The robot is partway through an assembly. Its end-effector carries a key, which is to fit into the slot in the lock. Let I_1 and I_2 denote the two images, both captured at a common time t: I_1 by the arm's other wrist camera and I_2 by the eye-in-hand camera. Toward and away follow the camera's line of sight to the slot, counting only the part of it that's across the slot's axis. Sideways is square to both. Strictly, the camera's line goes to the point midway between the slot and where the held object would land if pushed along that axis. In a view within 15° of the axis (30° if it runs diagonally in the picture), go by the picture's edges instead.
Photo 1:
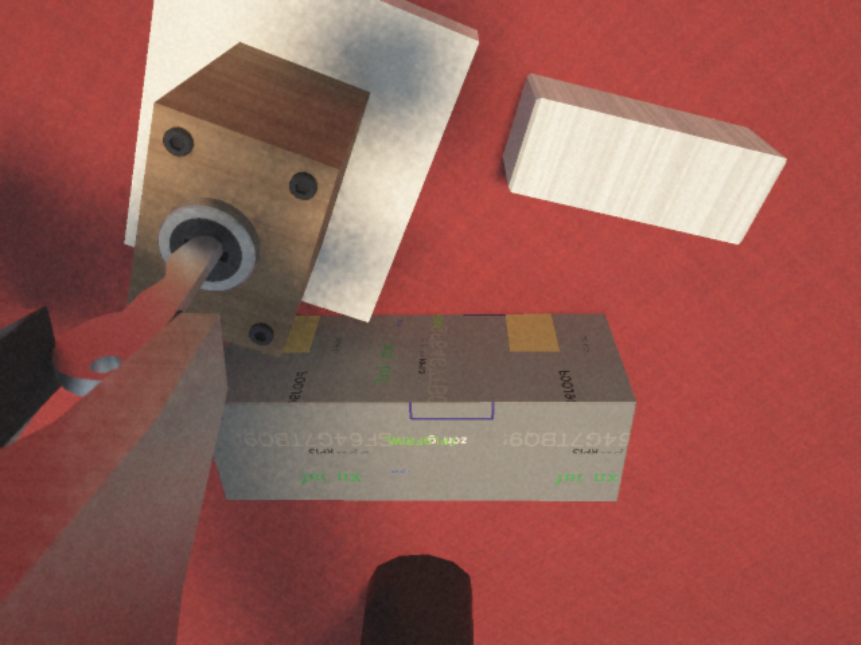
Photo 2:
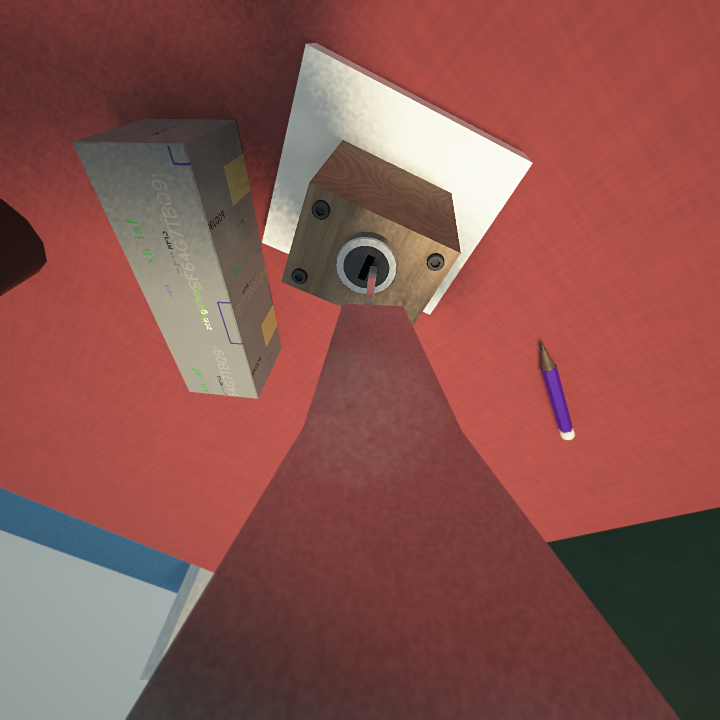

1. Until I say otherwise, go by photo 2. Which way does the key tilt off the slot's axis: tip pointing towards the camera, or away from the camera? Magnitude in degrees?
towards, 1°

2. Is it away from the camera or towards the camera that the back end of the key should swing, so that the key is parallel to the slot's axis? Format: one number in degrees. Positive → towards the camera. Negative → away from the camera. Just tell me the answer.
1

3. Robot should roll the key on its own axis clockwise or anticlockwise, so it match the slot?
clockwise

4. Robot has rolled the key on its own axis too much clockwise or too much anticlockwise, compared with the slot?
anticlockwise

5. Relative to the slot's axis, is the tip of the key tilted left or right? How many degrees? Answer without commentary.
left, 3°

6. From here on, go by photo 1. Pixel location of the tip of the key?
(205, 240)

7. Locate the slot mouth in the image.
(206, 250)

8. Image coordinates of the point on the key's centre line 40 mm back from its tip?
(119, 358)

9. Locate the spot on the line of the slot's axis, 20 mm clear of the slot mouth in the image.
(168, 305)

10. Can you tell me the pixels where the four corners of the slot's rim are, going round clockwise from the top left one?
(184, 238), (229, 252), (226, 263), (182, 248)

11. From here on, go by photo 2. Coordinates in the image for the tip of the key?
(373, 269)

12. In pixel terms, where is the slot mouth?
(366, 268)

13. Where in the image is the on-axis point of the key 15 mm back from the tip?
(369, 296)

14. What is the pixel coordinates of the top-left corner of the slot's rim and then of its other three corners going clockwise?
(367, 254), (375, 257), (364, 281), (357, 277)

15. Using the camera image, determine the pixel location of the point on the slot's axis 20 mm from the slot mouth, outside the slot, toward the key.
(357, 303)

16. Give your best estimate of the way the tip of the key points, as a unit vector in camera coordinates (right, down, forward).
[0.10, -0.69, 0.72]

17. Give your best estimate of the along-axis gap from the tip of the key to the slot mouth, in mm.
0 mm

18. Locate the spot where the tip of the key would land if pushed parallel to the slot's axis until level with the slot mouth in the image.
(373, 269)

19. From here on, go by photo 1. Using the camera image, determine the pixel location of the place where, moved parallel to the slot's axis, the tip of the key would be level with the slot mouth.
(205, 240)
